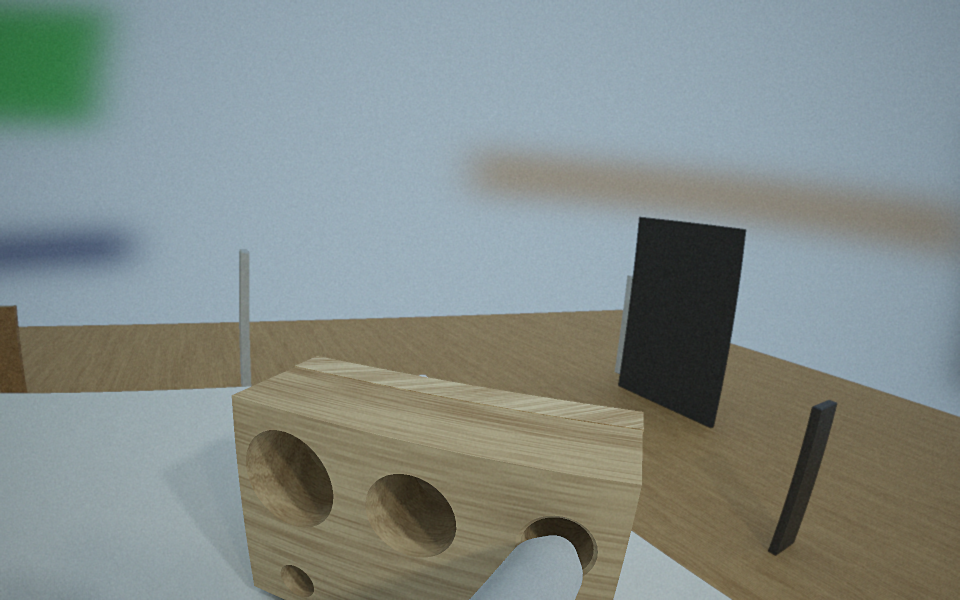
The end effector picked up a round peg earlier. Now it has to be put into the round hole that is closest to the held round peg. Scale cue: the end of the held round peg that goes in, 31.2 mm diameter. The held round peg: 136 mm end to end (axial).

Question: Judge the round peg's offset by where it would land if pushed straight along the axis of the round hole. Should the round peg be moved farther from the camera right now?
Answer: Yes

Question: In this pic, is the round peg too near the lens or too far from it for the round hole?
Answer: Too near

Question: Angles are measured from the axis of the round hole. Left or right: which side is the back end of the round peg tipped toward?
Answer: Left

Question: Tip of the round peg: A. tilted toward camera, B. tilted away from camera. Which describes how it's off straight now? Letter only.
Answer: B
